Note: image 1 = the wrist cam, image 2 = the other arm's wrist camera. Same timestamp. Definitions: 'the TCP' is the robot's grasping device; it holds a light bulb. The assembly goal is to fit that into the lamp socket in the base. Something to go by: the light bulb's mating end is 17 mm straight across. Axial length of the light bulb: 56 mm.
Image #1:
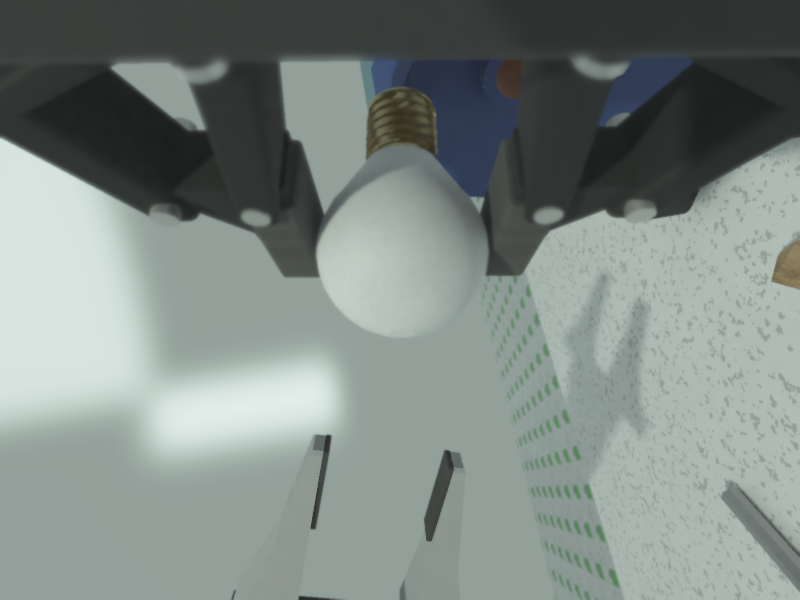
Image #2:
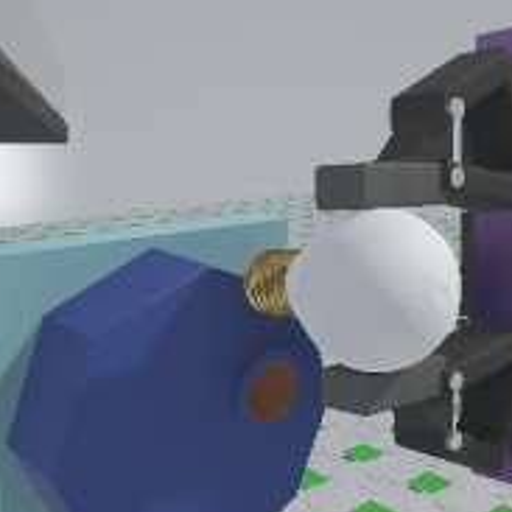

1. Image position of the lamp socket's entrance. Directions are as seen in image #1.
(533, 69)
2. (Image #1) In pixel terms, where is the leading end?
(401, 112)
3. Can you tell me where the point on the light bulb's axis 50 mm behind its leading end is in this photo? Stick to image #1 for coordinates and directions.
(402, 304)
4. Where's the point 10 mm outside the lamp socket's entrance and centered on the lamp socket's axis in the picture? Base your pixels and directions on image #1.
(545, 101)
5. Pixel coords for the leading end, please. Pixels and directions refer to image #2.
(267, 281)
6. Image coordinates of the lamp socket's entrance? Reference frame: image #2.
(273, 392)
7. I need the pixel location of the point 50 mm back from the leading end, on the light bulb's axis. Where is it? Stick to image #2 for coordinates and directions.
(418, 294)
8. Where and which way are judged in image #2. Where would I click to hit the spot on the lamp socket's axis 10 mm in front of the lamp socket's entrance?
(297, 403)
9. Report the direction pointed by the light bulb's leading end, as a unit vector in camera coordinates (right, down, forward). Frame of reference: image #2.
[-0.66, -0.14, 0.74]
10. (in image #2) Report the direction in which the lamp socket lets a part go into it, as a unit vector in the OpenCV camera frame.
[-0.66, -0.28, 0.69]
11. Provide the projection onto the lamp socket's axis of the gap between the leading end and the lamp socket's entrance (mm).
2 mm
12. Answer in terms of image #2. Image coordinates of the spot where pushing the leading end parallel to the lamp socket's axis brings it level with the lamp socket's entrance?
(262, 279)
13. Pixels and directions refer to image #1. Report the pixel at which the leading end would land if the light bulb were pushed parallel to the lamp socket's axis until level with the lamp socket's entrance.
(399, 105)
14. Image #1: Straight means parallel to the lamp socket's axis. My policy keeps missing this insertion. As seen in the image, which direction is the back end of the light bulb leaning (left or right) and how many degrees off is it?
Left, 8 degrees
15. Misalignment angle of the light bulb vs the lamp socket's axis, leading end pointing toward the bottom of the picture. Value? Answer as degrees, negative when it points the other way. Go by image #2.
8
